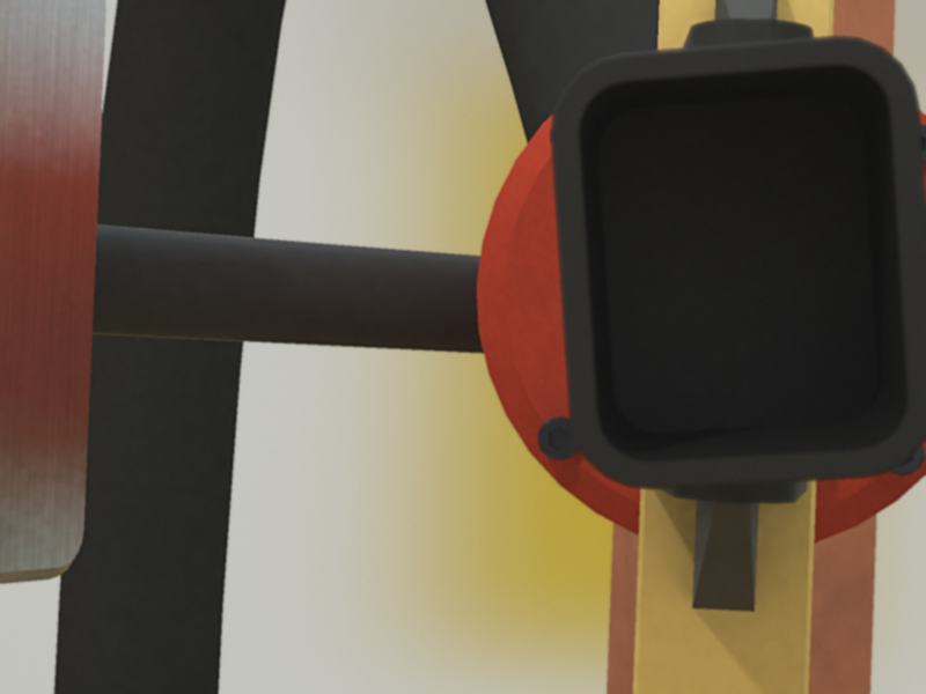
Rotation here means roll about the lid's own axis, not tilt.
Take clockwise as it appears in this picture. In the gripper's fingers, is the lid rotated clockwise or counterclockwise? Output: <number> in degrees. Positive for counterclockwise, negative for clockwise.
6
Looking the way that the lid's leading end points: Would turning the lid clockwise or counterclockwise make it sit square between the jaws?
counterclockwise
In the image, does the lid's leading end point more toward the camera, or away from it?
toward
